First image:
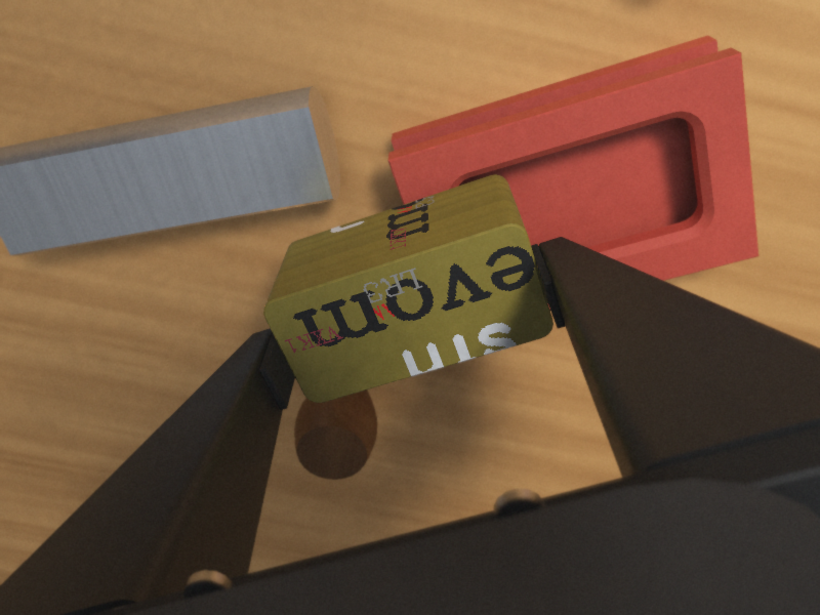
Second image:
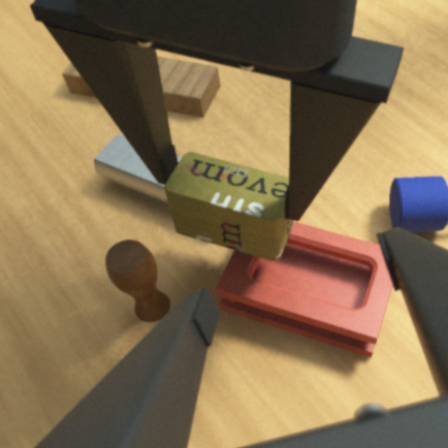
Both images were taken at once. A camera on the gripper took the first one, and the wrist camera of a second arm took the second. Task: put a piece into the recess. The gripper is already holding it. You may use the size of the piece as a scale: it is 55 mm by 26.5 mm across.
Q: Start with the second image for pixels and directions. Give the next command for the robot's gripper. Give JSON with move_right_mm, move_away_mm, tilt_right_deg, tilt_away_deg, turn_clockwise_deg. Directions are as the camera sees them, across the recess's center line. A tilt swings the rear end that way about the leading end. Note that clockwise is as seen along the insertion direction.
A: {"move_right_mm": 37.4, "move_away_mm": -21.0, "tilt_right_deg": -3, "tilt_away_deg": -1, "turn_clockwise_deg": 2}
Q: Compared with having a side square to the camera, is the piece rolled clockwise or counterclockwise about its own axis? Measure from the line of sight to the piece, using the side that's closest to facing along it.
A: Clockwise
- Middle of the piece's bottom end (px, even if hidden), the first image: [409, 257]
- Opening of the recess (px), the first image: [581, 206]
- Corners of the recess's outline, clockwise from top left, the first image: [451, 185], [694, 114], [708, 227], [482, 287]
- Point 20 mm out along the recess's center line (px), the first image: [597, 241]
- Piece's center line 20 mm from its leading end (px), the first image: [409, 294]
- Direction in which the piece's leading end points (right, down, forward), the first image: [0.00, -0.47, 0.88]
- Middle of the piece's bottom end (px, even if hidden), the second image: [234, 227]
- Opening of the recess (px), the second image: [312, 268]
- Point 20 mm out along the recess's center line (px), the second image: [313, 245]
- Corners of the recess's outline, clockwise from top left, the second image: [269, 230], [376, 261], [360, 309], [247, 275]
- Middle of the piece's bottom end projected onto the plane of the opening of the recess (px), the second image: [236, 239]
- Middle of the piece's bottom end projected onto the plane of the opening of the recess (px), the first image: [410, 239]
